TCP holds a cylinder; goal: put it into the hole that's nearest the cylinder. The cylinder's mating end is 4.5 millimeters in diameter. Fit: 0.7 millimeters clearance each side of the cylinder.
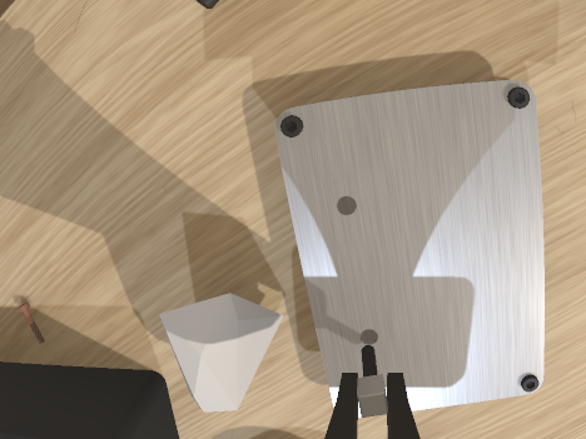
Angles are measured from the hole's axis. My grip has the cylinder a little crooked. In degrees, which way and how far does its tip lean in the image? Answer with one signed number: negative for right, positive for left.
3.3°
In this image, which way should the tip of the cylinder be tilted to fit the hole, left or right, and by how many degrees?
Right, 3.3 degrees
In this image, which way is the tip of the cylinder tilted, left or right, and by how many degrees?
Left, 3.3 degrees
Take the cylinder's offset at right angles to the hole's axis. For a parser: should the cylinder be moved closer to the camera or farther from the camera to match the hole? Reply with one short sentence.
It should be moved closer to the camera.
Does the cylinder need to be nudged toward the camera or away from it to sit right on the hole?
Toward it
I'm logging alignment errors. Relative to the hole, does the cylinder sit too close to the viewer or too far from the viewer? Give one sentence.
It sits too far from the viewer.
